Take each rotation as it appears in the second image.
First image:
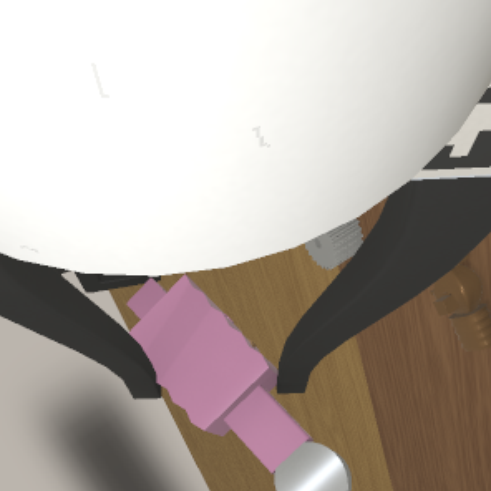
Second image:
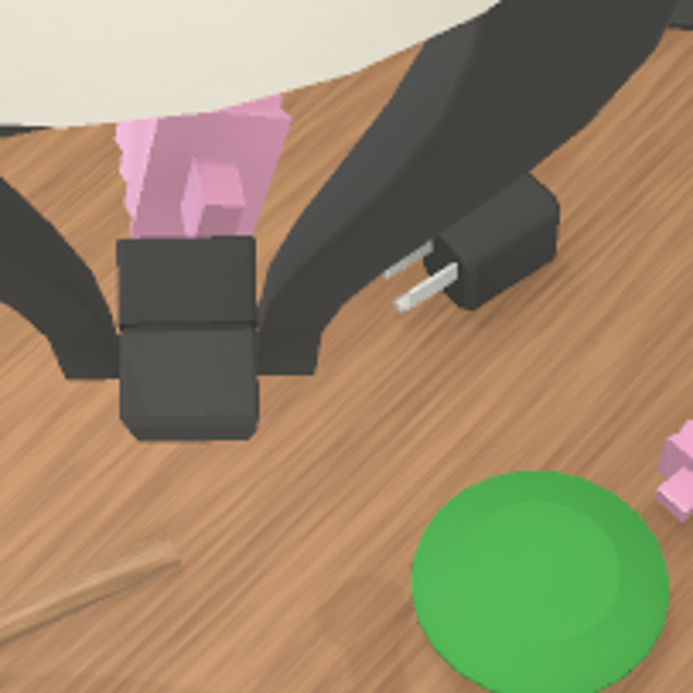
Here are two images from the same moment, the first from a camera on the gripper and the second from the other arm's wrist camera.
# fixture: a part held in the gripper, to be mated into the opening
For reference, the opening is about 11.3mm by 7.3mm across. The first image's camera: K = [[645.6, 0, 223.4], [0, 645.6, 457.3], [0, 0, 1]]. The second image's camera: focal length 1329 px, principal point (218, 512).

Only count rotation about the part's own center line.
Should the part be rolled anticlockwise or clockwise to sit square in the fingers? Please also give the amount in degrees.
Anticlockwise, 18 degrees

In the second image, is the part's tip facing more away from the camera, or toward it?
Toward

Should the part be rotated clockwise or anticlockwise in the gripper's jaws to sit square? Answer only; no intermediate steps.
Anticlockwise
